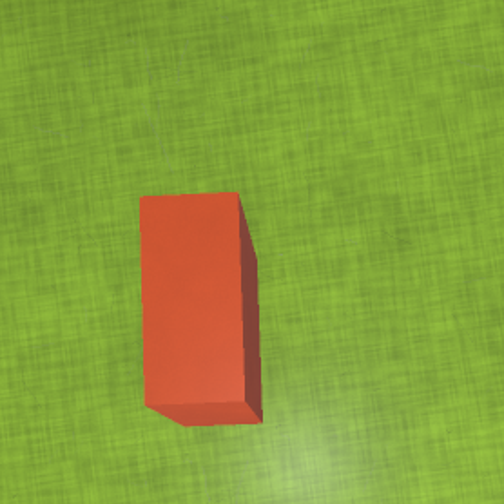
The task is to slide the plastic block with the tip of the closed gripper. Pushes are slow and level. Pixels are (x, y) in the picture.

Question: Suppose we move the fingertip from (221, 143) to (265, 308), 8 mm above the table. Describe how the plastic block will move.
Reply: It slides, and turns clockwise by about 25° (seen from above).
